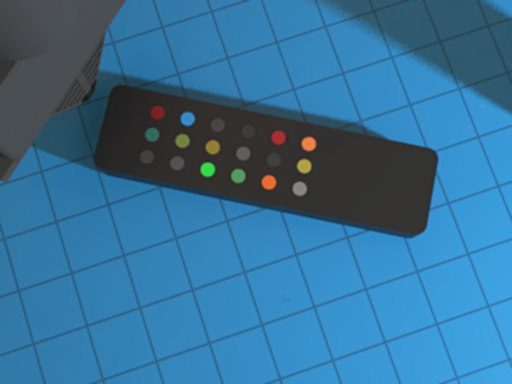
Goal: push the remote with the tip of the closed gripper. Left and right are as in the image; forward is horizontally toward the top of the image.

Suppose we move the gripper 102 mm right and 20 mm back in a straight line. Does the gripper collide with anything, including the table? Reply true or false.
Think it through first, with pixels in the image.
Path of the gripper's tip: (85, 92) to (274, 127)
Height above the table: 5 mm to 5 mm
After 12 mm, a finger hits the remote at (111, 89).
Answer: true
